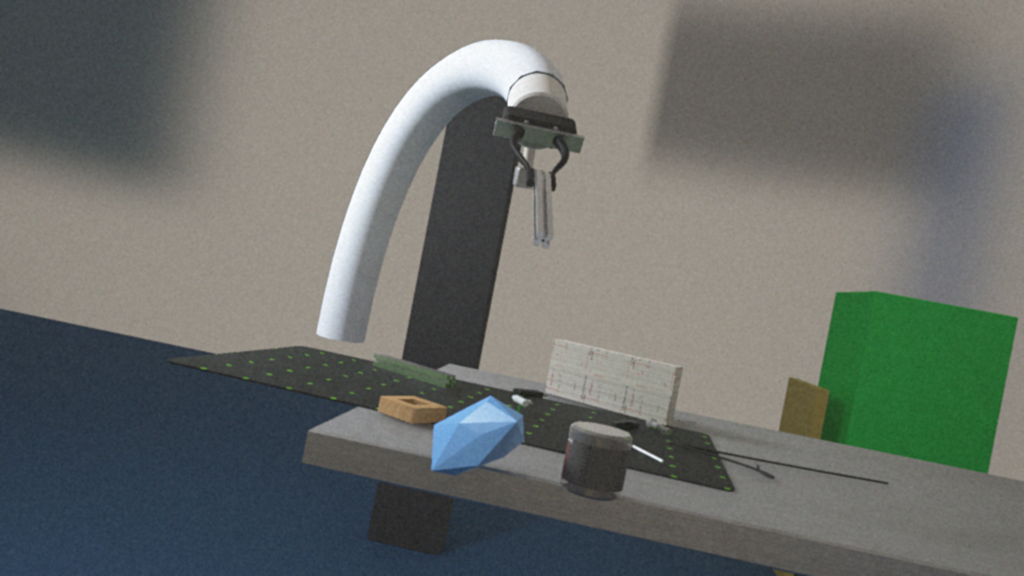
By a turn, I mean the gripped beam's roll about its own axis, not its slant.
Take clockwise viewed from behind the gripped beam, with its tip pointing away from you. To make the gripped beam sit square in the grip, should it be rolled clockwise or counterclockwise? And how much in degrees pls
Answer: 7° clockwise

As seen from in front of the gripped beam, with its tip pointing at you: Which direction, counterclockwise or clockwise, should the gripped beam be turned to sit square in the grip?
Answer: counterclockwise

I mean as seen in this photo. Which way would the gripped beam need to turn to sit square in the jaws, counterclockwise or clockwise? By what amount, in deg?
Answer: 7° counterclockwise
